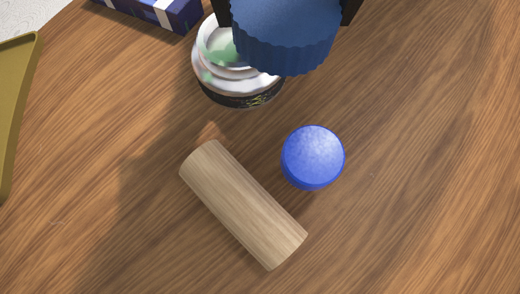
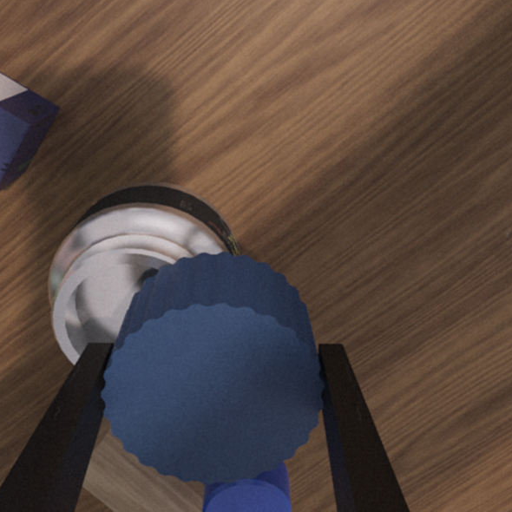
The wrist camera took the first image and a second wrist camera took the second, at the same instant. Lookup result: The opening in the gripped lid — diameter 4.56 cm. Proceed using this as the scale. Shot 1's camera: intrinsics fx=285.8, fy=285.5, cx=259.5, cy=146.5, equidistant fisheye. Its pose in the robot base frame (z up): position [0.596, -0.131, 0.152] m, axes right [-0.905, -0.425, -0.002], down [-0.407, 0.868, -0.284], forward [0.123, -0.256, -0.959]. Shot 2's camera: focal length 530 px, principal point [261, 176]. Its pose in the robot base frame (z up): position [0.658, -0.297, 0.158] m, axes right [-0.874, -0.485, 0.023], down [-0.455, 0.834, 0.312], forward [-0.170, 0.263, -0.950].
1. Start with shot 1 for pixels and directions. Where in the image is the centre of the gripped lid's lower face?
[282, 35]
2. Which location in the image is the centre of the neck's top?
[238, 33]
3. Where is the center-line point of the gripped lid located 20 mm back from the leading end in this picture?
[286, 8]
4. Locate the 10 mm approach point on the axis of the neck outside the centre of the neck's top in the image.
[236, 21]
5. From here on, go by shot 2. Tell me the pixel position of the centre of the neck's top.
[133, 324]
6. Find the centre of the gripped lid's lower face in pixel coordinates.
[218, 335]
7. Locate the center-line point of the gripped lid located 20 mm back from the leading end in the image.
[214, 388]
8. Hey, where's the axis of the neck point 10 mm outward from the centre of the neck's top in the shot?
[125, 348]
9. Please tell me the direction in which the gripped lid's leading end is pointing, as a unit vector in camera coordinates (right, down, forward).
[-0.04, -0.32, 0.95]
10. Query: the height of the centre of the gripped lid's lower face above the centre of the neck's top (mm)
0.6 mm
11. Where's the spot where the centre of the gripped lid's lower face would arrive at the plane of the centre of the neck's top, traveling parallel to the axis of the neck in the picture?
[218, 334]
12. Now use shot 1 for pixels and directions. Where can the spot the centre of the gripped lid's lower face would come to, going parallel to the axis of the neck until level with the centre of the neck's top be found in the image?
[282, 36]
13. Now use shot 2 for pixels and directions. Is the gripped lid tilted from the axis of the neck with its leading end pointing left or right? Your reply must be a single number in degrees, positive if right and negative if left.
-1
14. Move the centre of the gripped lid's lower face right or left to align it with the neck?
Left
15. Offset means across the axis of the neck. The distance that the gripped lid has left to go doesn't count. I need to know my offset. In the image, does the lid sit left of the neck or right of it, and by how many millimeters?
Right of it, 22.4 mm
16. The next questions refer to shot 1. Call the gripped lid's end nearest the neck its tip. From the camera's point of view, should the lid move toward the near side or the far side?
Toward the far side.
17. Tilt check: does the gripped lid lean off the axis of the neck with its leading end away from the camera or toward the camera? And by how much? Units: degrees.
0°
